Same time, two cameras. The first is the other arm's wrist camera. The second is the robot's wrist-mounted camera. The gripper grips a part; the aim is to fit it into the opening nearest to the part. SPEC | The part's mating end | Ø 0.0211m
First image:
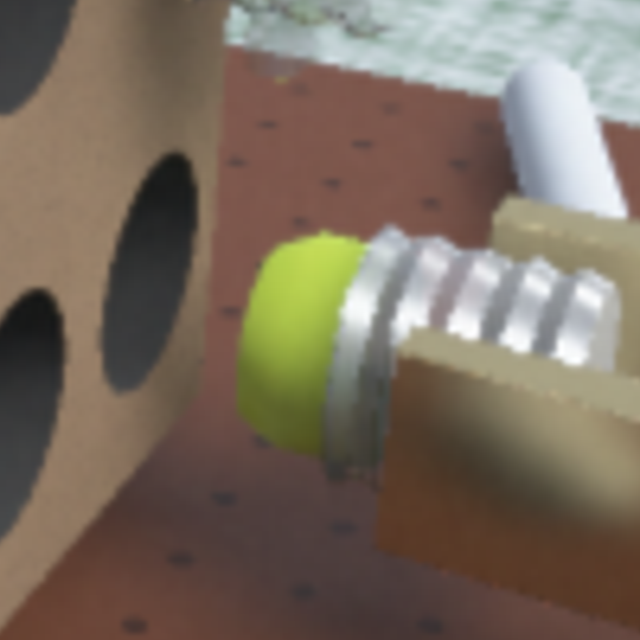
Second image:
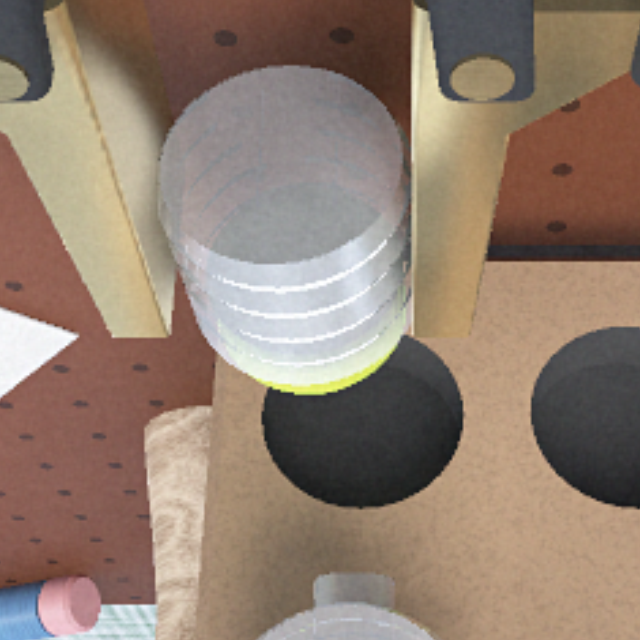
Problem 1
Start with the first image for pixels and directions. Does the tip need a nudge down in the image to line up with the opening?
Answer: no
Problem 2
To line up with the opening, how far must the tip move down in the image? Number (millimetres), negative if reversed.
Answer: -2.9
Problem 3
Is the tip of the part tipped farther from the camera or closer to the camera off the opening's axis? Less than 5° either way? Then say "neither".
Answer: neither
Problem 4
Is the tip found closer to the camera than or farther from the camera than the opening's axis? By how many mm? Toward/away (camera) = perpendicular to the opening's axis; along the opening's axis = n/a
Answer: farther, 7.4 mm
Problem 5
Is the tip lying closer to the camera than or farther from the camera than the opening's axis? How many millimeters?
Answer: farther, 7.4 mm
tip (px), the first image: [264, 332]
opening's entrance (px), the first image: [150, 272]
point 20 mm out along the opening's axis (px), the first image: [349, 321]
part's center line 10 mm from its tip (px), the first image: [364, 355]
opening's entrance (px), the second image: [362, 414]
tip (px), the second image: [316, 327]
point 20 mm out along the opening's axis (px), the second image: [356, 332]
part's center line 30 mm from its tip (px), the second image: [283, 171]
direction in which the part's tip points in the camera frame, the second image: [0.04, 0.47, 0.88]
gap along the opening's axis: 10.2 mm
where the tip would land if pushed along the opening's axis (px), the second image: [322, 368]
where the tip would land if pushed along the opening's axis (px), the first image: [166, 308]
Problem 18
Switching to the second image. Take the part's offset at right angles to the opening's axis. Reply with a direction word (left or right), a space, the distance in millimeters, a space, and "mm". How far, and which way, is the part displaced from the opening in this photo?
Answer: left 4.3 mm
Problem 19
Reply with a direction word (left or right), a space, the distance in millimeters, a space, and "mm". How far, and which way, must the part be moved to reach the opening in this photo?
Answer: right 4.3 mm
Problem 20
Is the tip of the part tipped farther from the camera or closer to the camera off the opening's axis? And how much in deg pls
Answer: closer, 0.5°
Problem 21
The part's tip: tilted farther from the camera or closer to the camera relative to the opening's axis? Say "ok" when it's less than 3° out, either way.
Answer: ok
